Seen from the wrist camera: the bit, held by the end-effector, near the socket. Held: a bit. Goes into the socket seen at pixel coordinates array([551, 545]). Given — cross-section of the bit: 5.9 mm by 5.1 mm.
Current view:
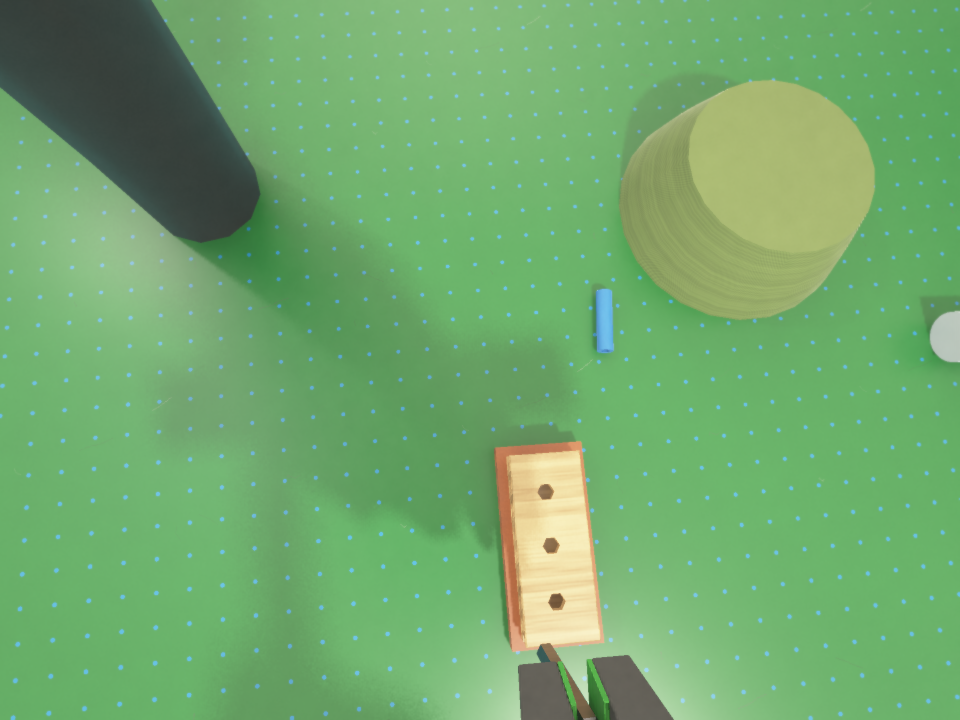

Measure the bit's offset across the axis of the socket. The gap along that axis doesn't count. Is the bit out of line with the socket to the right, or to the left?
left

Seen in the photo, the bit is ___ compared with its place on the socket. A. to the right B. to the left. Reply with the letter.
B

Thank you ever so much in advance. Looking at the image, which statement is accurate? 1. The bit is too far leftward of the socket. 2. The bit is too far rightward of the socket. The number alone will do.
1

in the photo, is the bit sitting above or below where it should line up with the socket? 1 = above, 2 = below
2

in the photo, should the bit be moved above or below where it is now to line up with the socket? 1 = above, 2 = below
1

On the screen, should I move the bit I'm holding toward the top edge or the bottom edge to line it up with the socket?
top

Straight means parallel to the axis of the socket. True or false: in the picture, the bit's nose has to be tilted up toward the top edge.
False

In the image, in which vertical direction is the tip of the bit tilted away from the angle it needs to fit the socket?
Up

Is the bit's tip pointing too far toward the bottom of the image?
No

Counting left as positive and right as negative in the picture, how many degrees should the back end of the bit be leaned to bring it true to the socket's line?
2.3°

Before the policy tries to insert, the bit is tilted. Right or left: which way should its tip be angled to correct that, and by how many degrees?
Right, 2.3 degrees

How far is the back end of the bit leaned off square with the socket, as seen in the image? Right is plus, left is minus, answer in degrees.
2.3°
